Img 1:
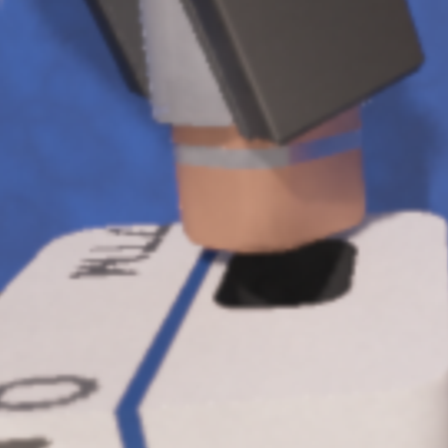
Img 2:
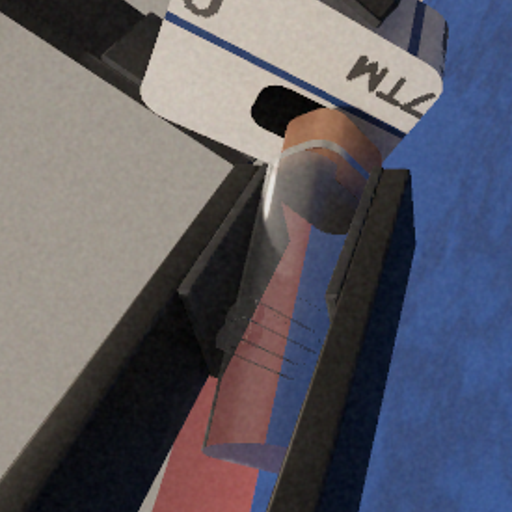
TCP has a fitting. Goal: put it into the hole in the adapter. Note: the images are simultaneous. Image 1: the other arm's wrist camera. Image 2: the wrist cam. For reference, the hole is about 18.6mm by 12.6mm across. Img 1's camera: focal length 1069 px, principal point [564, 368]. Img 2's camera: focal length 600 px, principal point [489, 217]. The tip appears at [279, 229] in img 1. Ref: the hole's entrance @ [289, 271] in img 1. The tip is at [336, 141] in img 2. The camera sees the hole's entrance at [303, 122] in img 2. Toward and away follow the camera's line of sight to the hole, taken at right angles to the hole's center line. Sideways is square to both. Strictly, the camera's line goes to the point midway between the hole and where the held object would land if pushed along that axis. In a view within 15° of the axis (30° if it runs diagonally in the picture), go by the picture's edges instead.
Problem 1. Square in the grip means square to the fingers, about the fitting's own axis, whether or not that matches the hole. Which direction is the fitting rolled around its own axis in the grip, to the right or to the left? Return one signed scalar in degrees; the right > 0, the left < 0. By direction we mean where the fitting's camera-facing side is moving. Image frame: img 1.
24.8
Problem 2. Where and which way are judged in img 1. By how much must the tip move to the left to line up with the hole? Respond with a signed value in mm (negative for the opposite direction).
-0.4
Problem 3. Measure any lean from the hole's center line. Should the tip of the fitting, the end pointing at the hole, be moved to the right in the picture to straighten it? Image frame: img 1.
Yes
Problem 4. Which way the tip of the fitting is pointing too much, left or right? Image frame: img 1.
It points too much to the left.
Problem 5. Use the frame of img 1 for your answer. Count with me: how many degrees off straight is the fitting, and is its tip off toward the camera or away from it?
4.7 degrees, toward the camera.
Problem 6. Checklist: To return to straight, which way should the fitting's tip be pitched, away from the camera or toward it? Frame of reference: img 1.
The tip should be pitched 4.7° away from the camera.
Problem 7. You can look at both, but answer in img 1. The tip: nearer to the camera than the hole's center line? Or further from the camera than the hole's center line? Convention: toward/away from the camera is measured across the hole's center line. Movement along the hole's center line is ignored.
Further
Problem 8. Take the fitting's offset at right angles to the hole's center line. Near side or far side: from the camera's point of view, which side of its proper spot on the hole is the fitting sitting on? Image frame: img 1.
Far side
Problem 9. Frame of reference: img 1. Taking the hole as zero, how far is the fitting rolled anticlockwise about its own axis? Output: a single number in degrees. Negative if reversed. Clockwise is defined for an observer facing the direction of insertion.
-29.4
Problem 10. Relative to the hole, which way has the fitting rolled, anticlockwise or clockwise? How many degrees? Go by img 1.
29.4° clockwise
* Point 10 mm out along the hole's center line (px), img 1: [274, 169]
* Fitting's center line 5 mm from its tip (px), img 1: [274, 179]
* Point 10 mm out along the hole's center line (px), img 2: [291, 161]
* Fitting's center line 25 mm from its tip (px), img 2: [318, 256]
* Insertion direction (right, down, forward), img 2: [0.03, -0.78, 0.62]
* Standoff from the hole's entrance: 2.2 mm
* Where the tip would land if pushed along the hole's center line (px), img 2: [338, 133]
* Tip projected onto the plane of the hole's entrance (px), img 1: [281, 249]
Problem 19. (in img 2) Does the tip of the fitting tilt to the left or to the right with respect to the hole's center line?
Left
